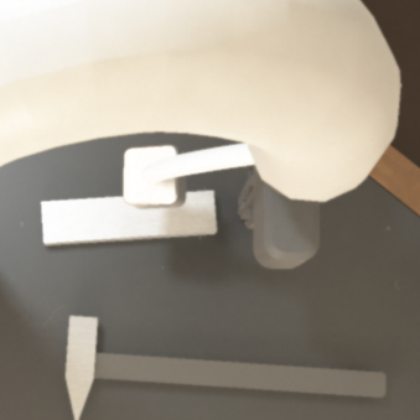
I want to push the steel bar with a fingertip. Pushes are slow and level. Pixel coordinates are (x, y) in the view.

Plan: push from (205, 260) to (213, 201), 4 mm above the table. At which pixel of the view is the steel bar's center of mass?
(128, 218)

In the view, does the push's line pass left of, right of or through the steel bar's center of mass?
Right of it

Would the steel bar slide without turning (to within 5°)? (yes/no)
no
